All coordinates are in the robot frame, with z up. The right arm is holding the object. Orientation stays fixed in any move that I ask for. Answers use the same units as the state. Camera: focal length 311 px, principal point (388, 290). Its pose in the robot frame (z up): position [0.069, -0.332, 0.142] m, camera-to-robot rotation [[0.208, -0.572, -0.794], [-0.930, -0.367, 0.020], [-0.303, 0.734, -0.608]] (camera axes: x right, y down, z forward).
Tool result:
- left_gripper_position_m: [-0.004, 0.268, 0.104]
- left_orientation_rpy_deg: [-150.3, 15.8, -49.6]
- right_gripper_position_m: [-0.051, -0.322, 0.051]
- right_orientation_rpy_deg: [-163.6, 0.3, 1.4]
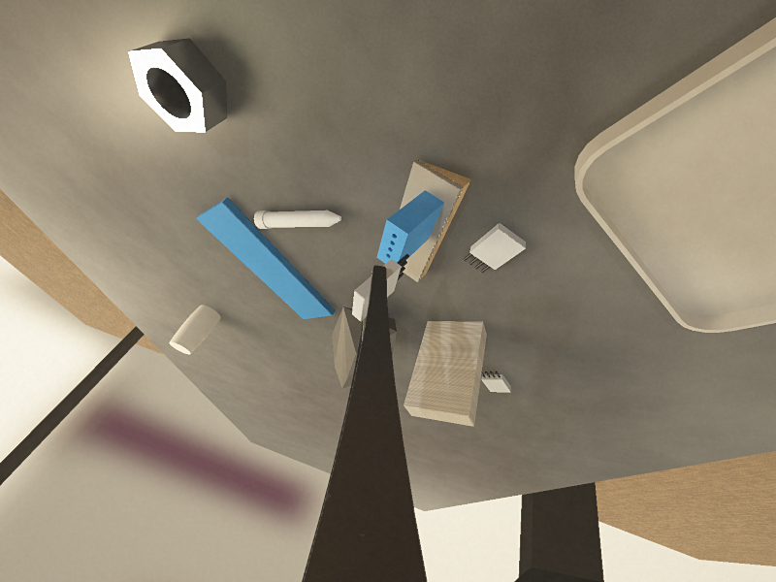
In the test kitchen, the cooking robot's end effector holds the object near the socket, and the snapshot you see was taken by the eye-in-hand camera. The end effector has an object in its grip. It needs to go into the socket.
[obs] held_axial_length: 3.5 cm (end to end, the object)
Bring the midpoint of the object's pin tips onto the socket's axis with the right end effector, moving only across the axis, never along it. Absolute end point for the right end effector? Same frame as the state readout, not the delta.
[-0.050, -0.310, 0.047]
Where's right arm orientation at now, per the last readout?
[-163.6, 0.3, 1.4]
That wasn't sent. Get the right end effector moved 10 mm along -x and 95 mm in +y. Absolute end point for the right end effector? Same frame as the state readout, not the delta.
[-0.061, -0.227, 0.051]
